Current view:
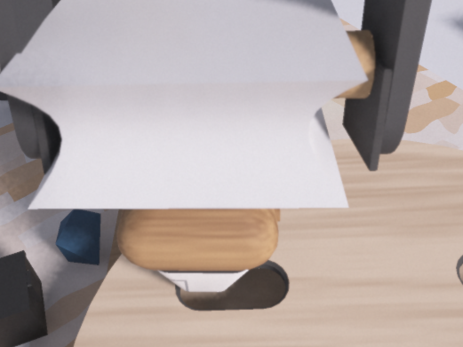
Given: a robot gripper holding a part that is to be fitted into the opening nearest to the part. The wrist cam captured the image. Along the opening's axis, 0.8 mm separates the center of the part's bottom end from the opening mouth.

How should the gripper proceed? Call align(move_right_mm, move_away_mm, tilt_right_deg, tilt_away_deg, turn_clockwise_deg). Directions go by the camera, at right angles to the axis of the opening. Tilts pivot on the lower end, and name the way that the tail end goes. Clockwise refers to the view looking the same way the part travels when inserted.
align(7.3, -1.0, -5, -9, 0)
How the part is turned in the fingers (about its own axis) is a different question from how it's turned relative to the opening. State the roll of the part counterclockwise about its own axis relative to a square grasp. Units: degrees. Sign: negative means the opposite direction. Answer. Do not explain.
-3
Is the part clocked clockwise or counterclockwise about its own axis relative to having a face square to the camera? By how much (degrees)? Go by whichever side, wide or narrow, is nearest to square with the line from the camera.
6° clockwise
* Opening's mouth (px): [231, 284]
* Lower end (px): [204, 284]
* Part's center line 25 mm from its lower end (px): [199, 215]
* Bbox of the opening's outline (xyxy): [179, 262, 285, 307]
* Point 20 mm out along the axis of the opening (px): [225, 240]
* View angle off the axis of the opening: 32°
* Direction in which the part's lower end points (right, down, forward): [0.05, 0.82, 0.57]
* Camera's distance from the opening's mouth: 14.7 cm
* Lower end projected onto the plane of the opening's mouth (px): [204, 285]
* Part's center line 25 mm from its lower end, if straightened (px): [192, 228]
